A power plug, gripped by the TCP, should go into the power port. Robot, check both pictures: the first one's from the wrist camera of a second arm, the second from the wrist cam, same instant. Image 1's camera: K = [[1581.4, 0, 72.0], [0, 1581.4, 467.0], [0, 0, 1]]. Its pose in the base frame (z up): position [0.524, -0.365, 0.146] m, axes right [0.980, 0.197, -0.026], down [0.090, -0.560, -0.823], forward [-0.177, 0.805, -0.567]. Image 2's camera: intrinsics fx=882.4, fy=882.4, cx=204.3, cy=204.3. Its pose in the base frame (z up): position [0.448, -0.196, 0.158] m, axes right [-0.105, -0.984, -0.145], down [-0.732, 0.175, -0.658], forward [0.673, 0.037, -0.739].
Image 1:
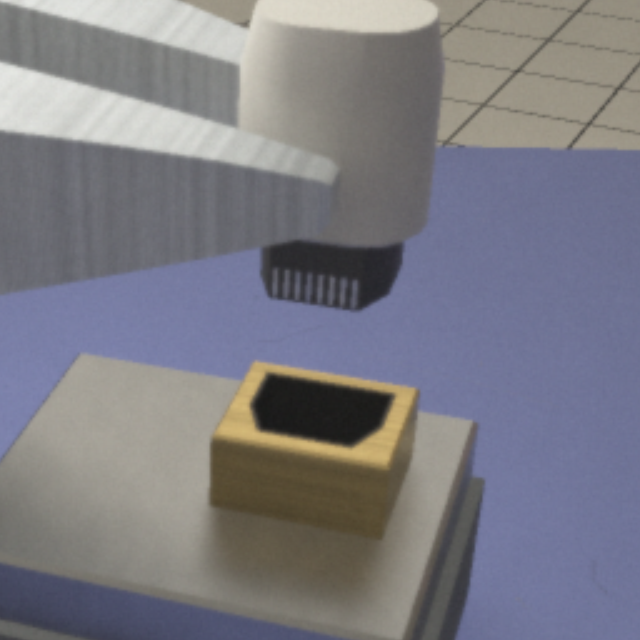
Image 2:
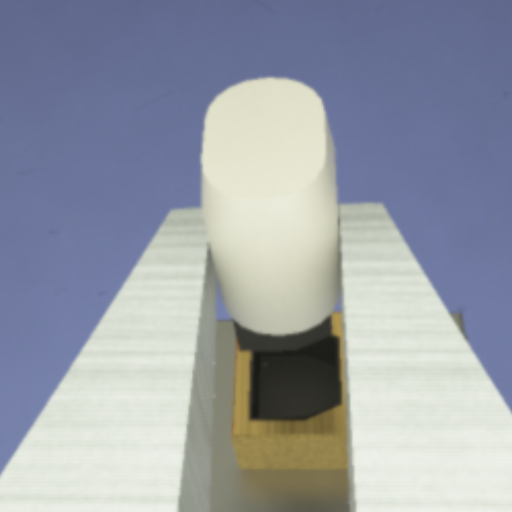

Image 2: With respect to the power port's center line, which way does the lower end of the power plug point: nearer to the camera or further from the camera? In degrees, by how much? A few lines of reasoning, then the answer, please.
If it were straight, the power plug would be seen about 35° from end-on
It's seen about 35° from end-on
Its tail end leans 35 - 35 = 0°
=> 0 degrees
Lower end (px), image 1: (326,281)
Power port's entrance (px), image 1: (317,410)
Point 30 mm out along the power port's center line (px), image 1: (334,183)
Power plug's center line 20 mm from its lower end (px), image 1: (338,117)
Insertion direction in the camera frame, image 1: [0.03, 0.82, 0.57]
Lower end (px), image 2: (286,304)
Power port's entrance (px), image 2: (295,370)
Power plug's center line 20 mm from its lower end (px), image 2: (273,207)
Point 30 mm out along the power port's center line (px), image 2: (278,246)
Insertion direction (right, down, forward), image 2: [0.15, 0.66, 0.74]
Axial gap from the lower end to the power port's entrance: 17.6 mm
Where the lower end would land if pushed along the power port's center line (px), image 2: (295,371)
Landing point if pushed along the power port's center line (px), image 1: (316,410)
